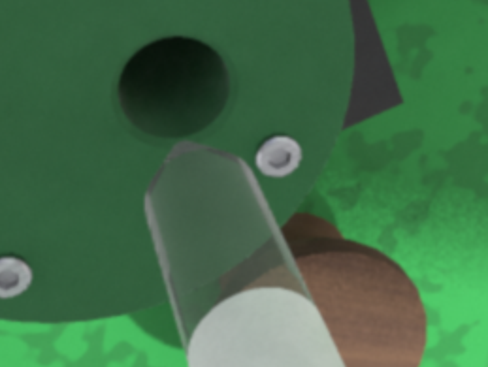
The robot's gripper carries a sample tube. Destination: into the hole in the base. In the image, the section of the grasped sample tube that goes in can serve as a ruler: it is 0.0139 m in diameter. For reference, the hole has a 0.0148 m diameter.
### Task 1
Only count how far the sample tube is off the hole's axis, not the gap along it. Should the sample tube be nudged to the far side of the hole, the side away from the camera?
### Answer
No
